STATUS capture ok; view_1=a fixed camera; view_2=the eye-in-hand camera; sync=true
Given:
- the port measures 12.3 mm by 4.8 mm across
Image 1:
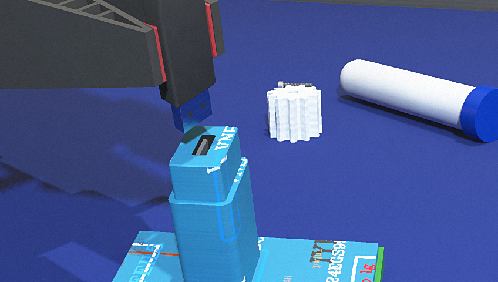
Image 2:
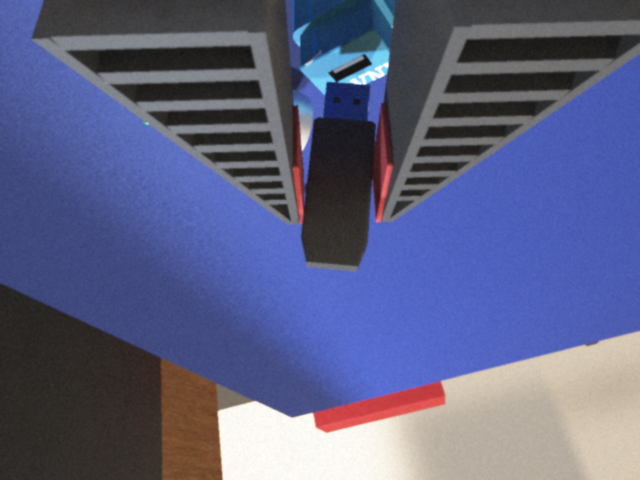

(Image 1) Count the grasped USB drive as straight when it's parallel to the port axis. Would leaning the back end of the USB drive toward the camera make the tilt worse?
Yes

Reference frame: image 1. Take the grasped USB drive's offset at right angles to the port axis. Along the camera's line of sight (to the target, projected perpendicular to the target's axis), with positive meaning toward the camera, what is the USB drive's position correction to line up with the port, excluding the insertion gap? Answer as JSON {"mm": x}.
{"mm": 0.8}

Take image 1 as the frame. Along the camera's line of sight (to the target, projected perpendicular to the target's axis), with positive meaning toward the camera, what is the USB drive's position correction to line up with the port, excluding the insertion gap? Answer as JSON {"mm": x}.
{"mm": 0.8}

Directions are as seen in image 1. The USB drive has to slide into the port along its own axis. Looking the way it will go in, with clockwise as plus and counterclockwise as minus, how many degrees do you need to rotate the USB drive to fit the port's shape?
-33°

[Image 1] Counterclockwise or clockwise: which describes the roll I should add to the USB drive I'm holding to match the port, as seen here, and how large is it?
Counterclockwise, 33°.

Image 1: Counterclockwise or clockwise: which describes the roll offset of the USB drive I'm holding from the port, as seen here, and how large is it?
Clockwise, 33°.

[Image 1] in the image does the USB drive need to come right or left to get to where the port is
right

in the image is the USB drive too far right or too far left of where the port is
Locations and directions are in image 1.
too far left
